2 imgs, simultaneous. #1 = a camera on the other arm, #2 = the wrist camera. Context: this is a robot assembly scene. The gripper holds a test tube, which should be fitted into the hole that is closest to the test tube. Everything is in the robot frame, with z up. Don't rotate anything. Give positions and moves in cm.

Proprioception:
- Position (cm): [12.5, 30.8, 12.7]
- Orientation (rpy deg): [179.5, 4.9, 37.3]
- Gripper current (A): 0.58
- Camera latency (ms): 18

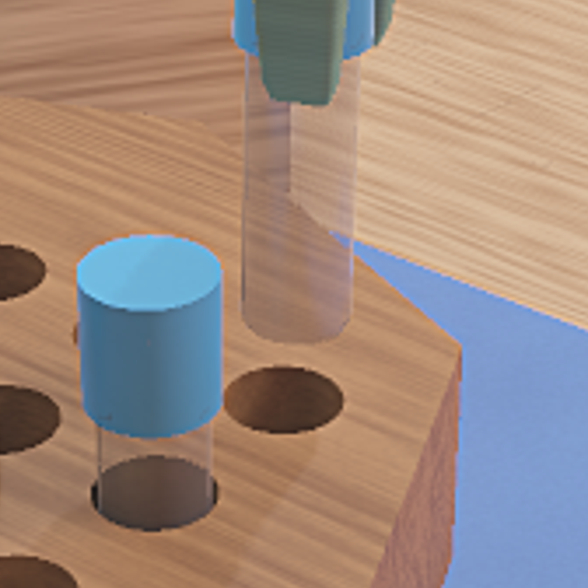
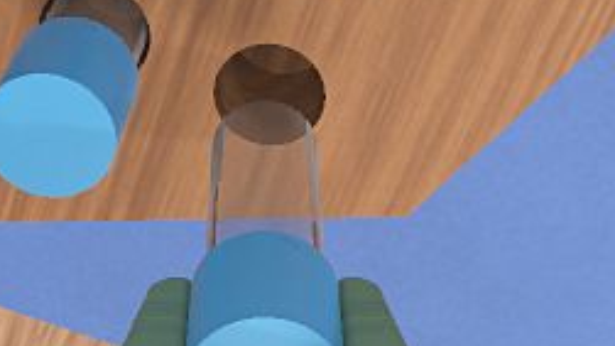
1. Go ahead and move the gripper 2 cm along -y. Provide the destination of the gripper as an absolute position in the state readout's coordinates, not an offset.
[12.5, 28.8, 12.7]

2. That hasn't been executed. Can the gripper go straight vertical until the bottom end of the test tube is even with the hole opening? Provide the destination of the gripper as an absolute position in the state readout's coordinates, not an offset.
[12.5, 30.8, 11.9]
